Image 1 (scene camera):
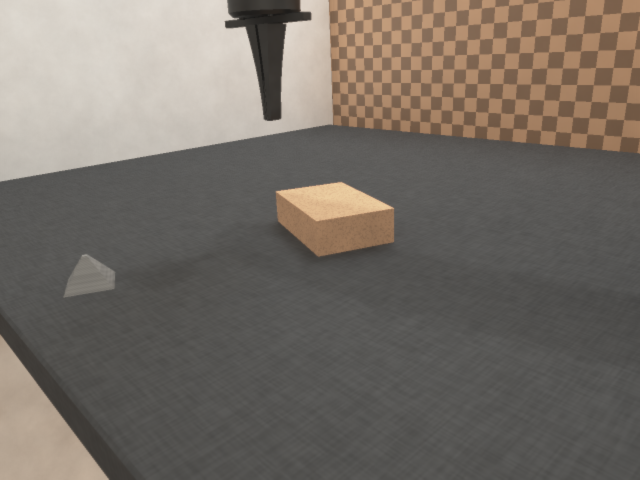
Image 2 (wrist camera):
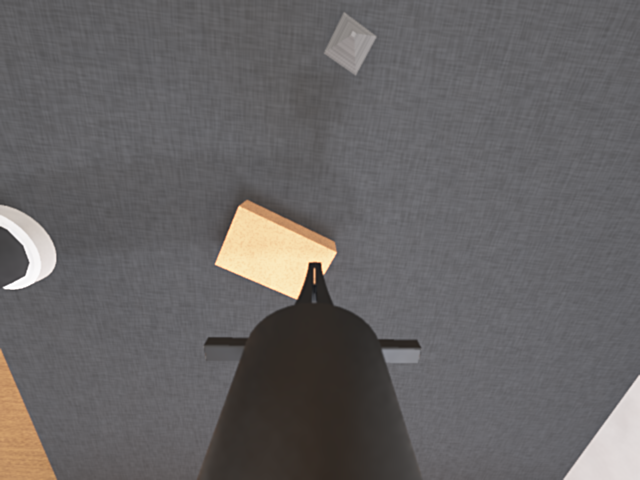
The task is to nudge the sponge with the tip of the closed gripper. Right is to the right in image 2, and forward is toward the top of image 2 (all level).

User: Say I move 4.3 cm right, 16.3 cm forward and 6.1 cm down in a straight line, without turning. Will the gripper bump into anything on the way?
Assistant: No.
